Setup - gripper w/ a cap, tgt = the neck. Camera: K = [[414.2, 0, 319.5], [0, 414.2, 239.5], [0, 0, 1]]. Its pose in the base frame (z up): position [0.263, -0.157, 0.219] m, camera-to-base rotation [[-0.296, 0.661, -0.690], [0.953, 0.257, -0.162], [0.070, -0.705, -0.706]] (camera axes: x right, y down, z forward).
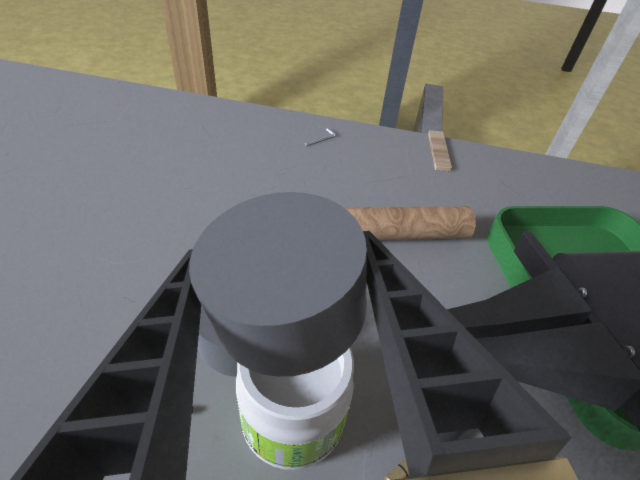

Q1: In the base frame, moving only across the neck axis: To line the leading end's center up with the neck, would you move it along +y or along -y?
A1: +y

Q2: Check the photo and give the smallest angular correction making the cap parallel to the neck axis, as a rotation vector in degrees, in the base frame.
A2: [-8, -4, 0]

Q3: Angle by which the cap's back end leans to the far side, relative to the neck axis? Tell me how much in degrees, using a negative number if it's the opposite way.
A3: -1

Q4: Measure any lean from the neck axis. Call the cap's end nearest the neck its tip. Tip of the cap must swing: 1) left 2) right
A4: 1

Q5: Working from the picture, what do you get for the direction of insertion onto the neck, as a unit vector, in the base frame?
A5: [0.00, 0.00, -1.00]

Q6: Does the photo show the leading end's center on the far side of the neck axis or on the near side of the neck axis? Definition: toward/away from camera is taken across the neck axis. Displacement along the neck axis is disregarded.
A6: far side

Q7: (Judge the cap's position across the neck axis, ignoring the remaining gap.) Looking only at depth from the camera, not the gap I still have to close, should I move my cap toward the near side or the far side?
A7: Toward the near side.

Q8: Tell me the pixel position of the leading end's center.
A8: [290, 305]

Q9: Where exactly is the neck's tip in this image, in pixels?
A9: [296, 360]

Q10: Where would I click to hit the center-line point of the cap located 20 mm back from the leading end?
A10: [282, 270]

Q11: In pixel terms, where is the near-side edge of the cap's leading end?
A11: [287, 377]

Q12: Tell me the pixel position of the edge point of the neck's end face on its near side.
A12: [294, 416]

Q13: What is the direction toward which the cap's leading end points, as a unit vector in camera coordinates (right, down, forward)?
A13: [0.08, 0.69, 0.72]

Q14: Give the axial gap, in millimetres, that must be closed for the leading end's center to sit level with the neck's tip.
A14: 38 mm

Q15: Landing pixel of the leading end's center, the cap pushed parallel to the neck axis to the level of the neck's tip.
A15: [289, 357]

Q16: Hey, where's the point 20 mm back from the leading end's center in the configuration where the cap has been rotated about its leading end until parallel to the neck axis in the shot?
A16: [292, 269]
